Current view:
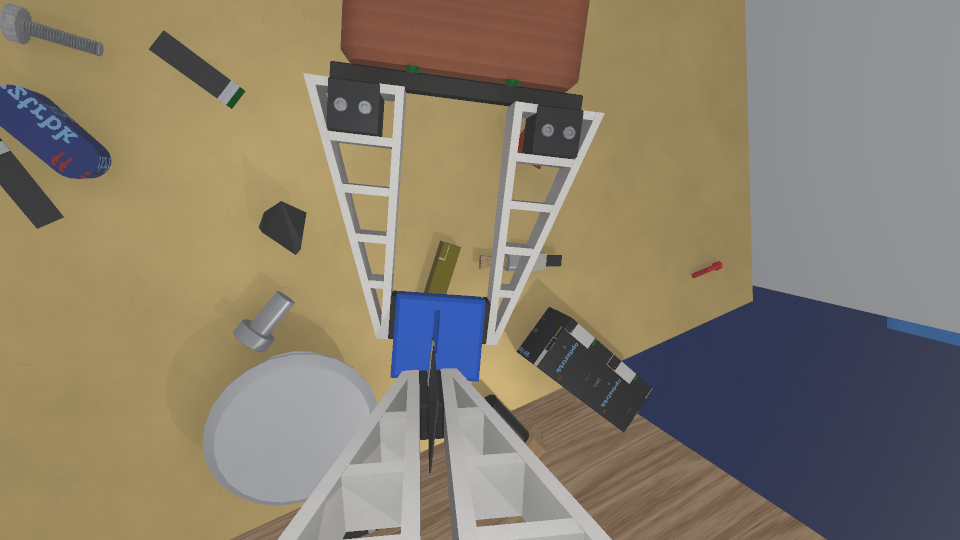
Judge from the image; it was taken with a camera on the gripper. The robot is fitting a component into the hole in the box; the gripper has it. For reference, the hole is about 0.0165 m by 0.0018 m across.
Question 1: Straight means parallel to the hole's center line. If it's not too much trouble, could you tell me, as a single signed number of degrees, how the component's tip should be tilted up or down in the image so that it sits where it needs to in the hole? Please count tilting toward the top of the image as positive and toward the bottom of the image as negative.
-3°
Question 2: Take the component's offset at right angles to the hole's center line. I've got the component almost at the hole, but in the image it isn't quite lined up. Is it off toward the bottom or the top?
bottom
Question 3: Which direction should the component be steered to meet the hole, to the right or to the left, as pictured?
It should be steered to the right.
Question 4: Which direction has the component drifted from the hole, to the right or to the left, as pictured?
It has drifted to the left.
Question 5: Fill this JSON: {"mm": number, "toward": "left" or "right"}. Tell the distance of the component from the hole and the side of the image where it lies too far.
{"mm": 3, "toward": "left"}
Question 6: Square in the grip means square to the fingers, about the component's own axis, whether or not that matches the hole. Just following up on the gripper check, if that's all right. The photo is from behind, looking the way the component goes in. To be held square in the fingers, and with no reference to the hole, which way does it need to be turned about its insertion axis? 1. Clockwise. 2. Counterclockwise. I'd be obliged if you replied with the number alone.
2
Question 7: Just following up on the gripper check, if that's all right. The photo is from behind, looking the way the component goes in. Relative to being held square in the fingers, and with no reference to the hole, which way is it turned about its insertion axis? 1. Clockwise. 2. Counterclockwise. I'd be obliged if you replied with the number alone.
1
